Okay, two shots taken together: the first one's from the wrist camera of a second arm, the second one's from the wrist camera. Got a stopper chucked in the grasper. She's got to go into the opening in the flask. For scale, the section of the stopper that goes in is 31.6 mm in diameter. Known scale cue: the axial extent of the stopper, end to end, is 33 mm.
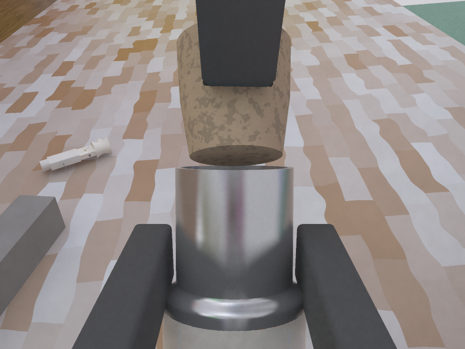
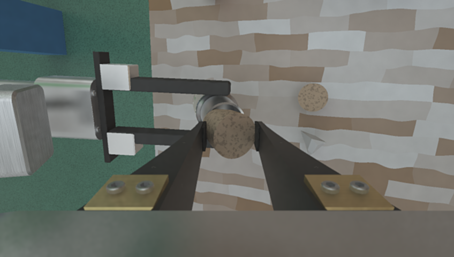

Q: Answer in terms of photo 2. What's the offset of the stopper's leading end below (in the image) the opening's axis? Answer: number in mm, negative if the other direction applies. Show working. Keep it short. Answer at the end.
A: Leading end at (217, 124), opening at (225, 122)
Gap along the axis ≈ 3.3 mm
Pushed straight in, it lands at (216, 123)
Its miss has a component of 0.2 px down in the image
Scale that way ≈ 1.15 px/mm
Offset = 0.2 / 1.15 = 0.2 mm
Answer: 0.2
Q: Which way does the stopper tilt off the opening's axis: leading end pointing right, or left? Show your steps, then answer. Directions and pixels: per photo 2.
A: Leading end at (217, 124)
30 mm back along its center line: (233, 135)
If it were straight, that would be at (223, 136)
The difference has a component of 10.1 px right
At about 1.39 px/mm, that's 10.1 / 1.39 = 7.3 mm
Its back end leans asin(7.3 / 30) = 14° that way, so its leading end points left
Answer: left
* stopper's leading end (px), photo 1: (236, 156)
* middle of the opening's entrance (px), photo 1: (234, 167)
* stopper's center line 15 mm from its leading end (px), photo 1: (235, 105)
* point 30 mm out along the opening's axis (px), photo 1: (234, 65)
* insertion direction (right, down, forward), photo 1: [0.00, 1.00, 0.06]
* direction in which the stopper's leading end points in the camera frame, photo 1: [0.02, 0.98, -0.18]
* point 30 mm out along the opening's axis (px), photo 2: (233, 134)
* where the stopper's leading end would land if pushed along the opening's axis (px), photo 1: (236, 168)
